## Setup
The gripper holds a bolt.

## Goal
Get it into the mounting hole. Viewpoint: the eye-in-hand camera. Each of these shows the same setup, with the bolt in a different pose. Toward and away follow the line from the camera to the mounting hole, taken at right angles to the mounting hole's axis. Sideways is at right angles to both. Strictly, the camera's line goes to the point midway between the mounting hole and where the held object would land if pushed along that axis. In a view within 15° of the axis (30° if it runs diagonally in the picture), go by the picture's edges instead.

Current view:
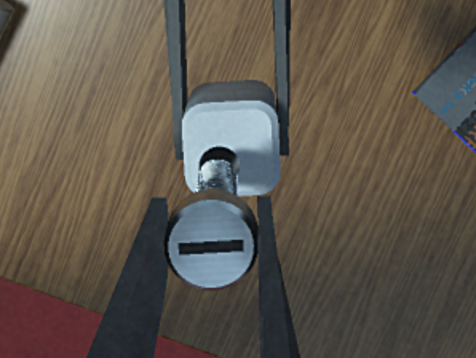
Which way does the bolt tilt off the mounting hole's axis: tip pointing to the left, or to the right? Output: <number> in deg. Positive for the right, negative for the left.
0

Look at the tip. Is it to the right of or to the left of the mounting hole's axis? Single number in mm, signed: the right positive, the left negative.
0.0

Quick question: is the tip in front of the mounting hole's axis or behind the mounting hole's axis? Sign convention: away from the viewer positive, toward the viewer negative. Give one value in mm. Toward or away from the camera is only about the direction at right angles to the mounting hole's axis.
0.0

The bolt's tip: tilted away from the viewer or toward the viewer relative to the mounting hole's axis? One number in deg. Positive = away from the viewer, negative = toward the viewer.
0
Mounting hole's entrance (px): (219, 166)
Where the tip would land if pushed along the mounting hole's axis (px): (219, 166)

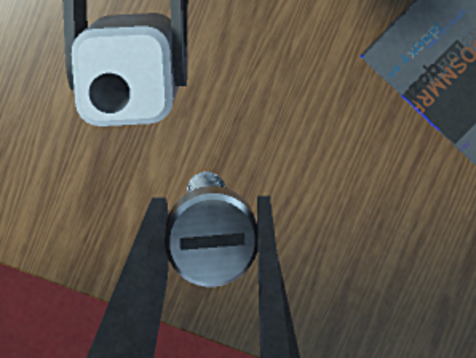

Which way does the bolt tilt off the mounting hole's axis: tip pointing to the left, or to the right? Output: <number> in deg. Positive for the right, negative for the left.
-2

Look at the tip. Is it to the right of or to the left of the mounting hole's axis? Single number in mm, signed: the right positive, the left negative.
31.1

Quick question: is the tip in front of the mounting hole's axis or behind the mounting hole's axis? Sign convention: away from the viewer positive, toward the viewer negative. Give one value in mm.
12.7

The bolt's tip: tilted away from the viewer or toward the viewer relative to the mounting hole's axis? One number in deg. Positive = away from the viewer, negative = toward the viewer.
7
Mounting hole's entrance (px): (109, 93)
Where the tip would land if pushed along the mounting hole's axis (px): (208, 178)

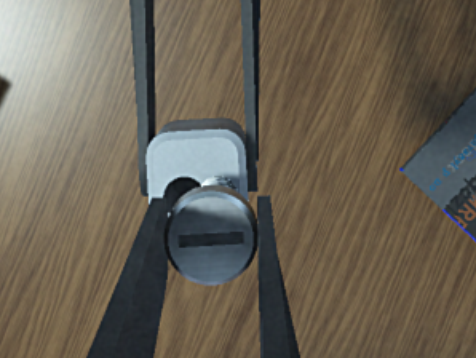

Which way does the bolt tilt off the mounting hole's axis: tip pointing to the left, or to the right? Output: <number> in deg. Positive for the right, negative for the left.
0

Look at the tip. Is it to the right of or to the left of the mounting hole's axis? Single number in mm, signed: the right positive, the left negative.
8.5

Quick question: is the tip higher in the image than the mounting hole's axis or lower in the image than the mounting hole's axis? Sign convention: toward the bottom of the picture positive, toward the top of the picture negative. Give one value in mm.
-0.9

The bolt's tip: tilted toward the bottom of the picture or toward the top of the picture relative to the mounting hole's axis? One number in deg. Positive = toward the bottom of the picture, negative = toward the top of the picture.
0
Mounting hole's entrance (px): (184, 197)
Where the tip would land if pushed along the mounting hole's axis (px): (218, 193)

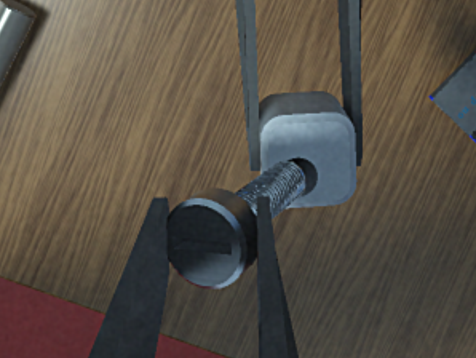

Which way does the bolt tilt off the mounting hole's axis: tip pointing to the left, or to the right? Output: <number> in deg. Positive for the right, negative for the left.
26

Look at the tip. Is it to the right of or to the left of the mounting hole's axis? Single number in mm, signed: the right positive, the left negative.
-2.5

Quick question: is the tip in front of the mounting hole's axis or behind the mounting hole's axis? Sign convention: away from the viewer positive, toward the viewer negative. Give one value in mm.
-5.2
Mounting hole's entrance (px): (297, 177)
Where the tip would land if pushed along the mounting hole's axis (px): (283, 161)

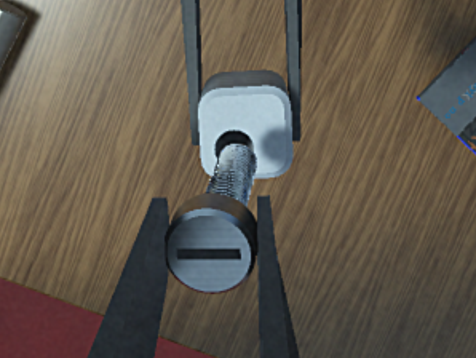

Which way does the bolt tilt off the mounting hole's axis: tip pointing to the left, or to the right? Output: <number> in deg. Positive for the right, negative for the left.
7

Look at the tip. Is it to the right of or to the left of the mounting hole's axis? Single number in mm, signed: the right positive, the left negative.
1.2

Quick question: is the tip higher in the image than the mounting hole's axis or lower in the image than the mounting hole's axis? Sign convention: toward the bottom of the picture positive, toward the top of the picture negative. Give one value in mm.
-1.9

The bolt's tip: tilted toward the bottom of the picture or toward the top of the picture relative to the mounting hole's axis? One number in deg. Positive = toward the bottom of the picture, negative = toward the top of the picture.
-9
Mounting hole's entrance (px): (234, 149)
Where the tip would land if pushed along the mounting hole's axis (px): (238, 142)
